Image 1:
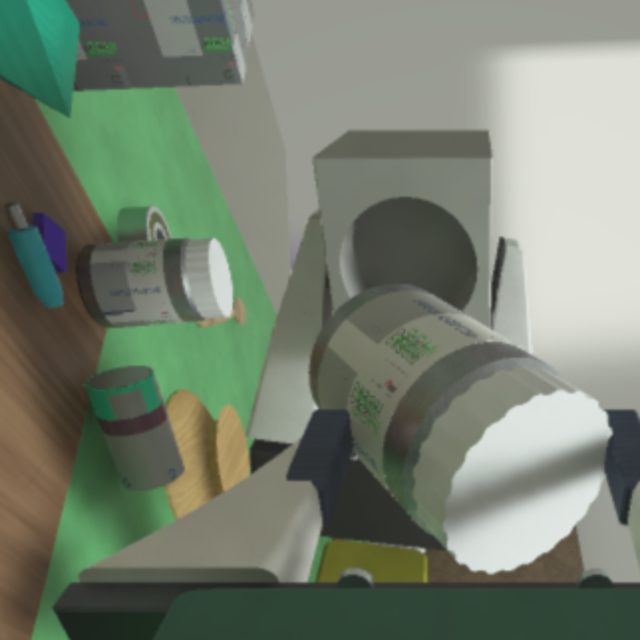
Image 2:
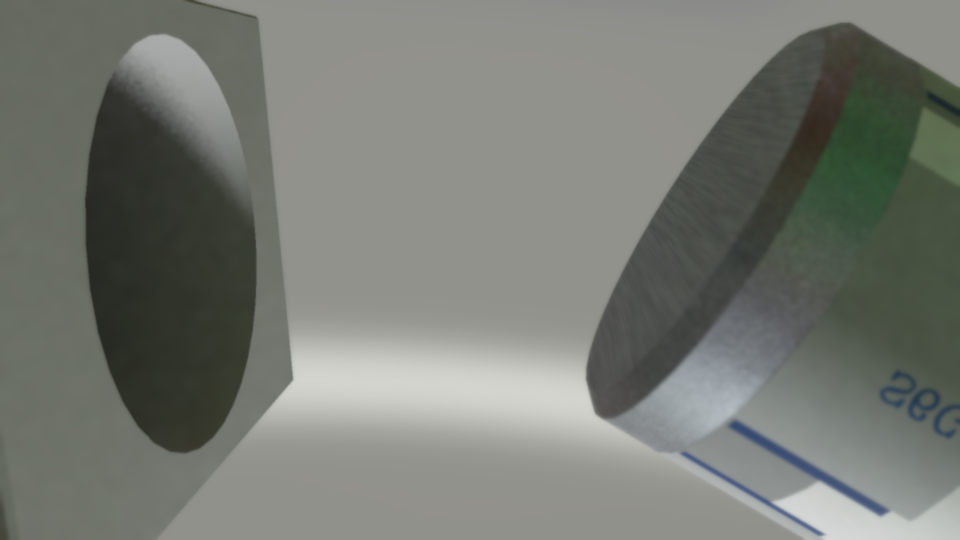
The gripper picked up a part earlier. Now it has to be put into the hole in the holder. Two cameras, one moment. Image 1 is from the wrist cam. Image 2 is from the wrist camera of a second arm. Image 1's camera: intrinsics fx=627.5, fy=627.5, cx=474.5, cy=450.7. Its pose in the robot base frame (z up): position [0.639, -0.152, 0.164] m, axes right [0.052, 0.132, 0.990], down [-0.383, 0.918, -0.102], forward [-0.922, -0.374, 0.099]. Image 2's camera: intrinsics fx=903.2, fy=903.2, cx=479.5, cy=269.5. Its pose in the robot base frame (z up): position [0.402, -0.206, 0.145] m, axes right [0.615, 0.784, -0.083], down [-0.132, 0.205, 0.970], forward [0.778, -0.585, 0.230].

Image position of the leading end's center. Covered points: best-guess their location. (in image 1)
(384, 362)

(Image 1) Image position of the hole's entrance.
(409, 269)

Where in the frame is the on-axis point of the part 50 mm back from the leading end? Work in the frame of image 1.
(485, 446)

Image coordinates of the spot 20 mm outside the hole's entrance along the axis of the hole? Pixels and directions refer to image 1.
(403, 288)

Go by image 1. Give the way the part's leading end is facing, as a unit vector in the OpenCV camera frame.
[-0.55, -0.47, 0.69]

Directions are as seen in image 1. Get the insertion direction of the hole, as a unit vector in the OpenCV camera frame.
[0.00, -0.55, 0.83]

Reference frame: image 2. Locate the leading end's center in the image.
(692, 213)

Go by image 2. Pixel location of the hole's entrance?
(190, 244)

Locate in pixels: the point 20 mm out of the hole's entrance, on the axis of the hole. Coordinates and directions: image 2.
(360, 237)

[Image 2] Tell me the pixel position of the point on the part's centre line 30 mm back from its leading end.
(944, 362)

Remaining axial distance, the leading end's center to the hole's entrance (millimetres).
56 mm

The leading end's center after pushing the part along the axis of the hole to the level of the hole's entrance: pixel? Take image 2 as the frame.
(156, 236)

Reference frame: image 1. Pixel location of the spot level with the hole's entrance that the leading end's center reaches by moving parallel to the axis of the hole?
(403, 293)

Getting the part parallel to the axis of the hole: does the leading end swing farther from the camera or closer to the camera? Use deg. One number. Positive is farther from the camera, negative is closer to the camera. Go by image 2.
4

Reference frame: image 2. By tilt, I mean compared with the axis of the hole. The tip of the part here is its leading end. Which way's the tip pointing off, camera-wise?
Toward the camera.

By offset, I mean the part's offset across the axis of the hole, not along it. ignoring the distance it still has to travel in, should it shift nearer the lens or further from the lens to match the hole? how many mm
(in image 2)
further from the lens, 9 mm

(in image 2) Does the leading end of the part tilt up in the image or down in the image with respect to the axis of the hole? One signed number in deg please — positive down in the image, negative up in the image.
-33
